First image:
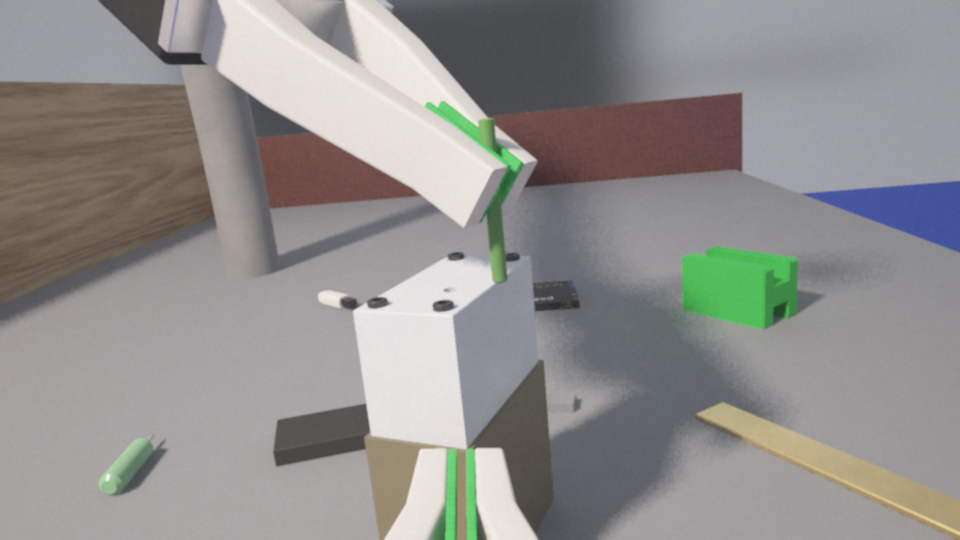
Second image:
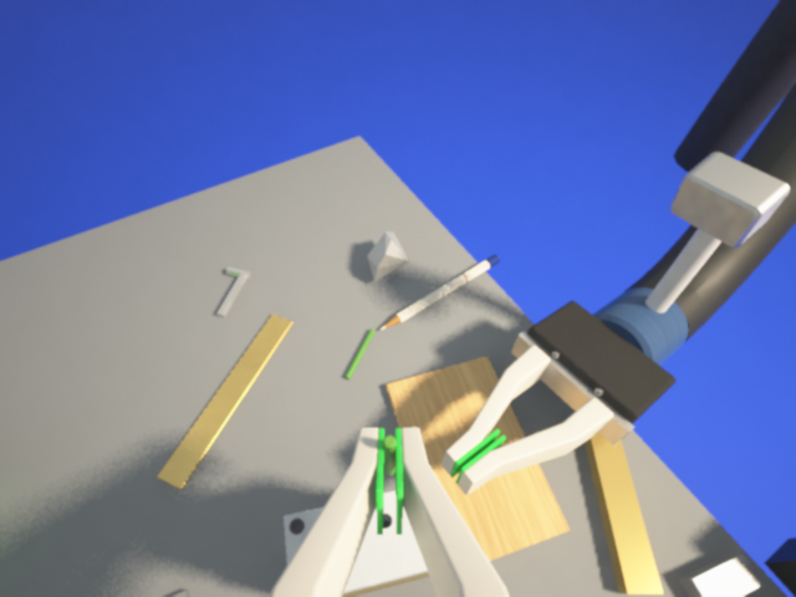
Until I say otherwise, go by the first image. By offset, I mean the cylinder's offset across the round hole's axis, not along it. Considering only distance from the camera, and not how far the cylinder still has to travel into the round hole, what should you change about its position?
Move it farther from the camera
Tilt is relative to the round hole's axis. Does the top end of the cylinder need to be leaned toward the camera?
Yes
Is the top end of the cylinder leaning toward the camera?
No
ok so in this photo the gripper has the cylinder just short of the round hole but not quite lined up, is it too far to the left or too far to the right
too far to the right
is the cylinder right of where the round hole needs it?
yes
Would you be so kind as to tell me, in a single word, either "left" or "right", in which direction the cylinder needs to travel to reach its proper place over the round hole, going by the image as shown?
left
